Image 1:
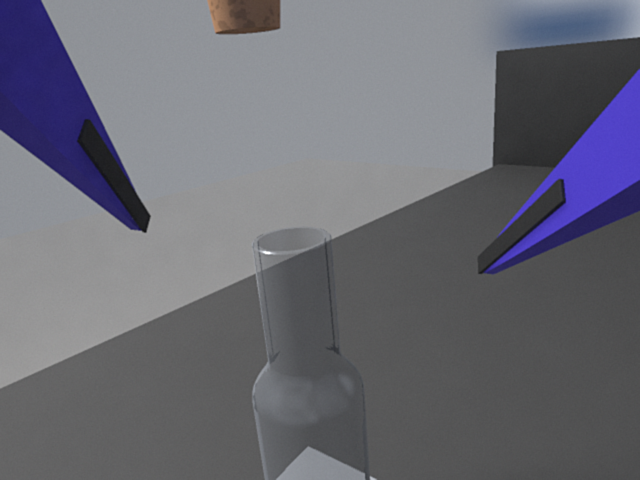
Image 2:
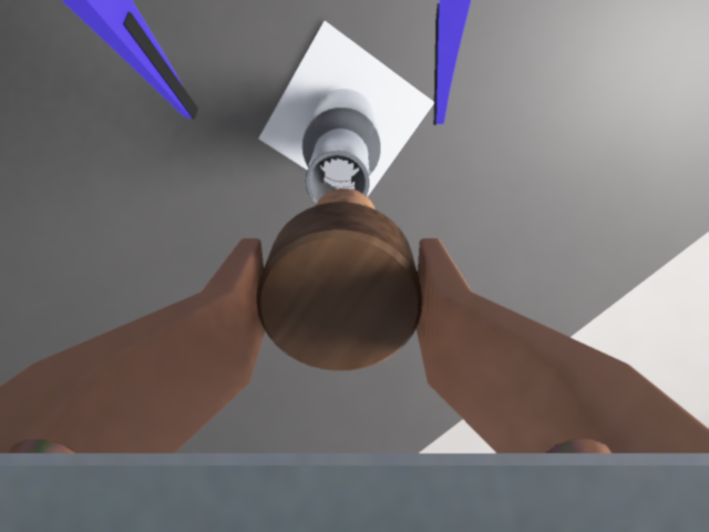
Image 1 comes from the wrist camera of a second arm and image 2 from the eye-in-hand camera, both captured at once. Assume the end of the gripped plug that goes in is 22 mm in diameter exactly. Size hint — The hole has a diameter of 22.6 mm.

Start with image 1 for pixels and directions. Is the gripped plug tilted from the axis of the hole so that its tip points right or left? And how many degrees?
0.0°
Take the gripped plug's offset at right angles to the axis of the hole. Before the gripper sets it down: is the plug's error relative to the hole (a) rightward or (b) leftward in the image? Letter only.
b
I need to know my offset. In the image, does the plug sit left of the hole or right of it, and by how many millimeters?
Left of it, 5.6 mm
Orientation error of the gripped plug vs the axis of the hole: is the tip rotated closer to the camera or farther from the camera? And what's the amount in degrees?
0.0°
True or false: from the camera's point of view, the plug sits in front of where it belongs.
True
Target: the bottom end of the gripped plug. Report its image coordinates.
(248, 30)
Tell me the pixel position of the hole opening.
(291, 238)
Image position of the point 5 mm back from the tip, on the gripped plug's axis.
(245, 10)
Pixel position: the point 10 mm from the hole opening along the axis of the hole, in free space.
(288, 209)
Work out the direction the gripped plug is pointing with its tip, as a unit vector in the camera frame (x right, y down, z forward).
[0.09, 0.94, 0.33]
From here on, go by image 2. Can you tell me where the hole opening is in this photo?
(337, 183)
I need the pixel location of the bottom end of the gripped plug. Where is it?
(344, 219)
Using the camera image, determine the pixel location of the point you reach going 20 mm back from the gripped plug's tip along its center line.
(342, 251)
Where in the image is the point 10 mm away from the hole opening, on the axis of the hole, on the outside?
(336, 190)
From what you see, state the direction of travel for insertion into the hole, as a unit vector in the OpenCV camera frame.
[0.00, -0.46, 0.89]
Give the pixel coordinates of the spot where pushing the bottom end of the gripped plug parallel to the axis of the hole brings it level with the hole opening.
(347, 159)
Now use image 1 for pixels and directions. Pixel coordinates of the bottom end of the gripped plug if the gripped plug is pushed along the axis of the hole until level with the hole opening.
(275, 249)
